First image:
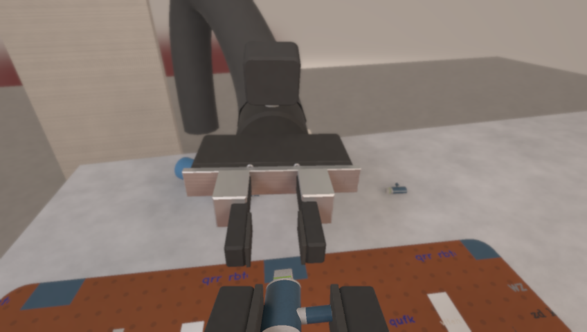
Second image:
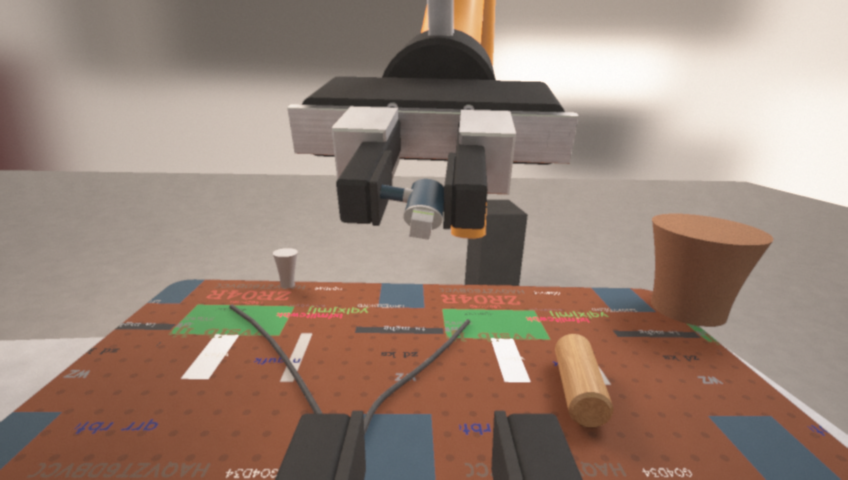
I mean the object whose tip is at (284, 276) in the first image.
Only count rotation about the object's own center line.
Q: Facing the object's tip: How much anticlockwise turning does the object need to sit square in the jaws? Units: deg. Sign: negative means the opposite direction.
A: 7
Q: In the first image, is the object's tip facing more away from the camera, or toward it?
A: away
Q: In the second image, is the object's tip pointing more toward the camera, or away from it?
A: toward
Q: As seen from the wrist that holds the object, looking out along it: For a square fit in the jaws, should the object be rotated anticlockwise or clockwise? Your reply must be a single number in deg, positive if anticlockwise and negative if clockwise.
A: -7
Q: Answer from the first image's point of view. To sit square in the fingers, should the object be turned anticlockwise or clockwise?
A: clockwise
